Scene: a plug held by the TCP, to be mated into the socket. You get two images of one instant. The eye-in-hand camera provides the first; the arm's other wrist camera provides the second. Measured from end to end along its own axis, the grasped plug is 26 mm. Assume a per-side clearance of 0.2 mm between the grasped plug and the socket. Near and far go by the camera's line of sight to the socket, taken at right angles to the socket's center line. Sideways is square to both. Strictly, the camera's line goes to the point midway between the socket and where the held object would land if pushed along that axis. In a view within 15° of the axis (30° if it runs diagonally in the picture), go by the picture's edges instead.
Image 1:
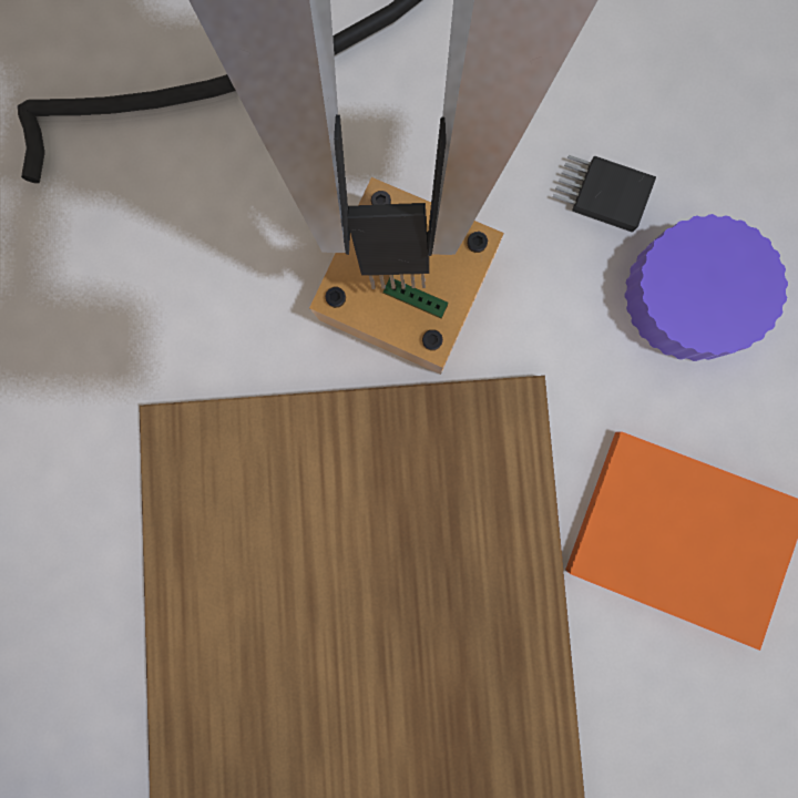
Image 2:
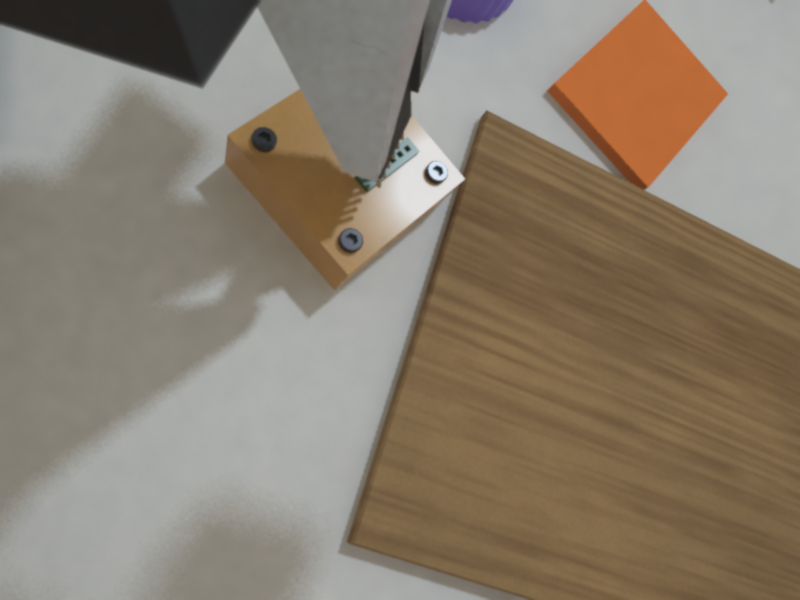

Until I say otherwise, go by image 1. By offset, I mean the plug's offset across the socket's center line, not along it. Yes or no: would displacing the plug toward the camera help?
Yes
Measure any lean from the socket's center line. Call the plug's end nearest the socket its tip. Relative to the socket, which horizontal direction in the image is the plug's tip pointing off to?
Right
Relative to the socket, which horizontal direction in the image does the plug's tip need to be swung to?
Left
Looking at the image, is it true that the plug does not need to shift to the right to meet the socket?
No
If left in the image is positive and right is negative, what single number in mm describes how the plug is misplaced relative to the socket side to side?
+4.2 mm
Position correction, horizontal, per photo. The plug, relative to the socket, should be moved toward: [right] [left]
Right
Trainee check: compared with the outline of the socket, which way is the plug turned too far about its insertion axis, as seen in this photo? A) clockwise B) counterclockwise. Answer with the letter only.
B
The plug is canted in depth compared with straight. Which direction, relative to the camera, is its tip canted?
Toward the camera
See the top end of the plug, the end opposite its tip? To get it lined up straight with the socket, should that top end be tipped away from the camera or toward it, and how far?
Toward the camera, 21 degrees.
